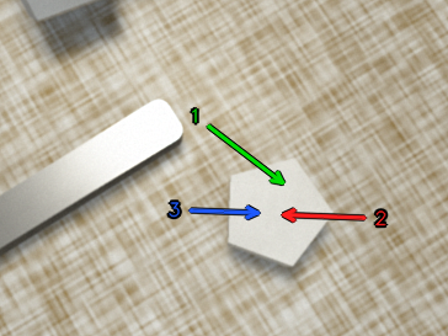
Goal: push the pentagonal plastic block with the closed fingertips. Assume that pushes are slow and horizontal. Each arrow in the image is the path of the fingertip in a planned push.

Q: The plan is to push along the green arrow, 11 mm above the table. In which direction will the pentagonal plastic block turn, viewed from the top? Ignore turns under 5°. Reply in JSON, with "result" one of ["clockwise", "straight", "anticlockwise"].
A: {"result": "clockwise"}
